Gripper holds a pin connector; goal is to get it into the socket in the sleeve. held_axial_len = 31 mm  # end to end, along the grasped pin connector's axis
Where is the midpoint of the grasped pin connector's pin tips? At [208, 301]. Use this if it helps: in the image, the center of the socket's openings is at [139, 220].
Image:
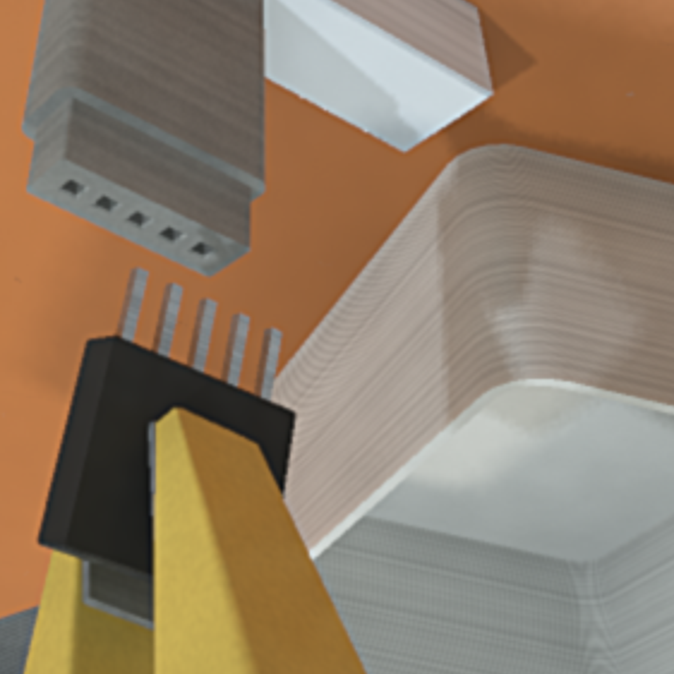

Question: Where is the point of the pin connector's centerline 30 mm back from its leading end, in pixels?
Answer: [154, 569]
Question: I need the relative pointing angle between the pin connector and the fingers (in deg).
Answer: 28.7°
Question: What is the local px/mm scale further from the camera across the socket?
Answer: 4.5
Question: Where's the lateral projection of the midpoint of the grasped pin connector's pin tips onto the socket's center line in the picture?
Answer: [132, 298]
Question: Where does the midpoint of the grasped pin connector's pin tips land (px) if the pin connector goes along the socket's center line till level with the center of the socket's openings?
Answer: [210, 222]
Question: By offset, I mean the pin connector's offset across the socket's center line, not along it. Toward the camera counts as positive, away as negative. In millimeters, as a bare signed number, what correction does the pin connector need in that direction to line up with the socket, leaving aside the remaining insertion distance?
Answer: -0.9
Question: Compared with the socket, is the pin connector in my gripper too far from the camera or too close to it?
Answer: It's too close to the camera.
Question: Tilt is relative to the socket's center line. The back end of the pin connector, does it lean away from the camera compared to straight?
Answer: Yes
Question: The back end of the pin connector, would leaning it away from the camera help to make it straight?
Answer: No
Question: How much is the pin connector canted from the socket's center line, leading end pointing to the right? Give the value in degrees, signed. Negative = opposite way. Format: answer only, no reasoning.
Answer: +8.7
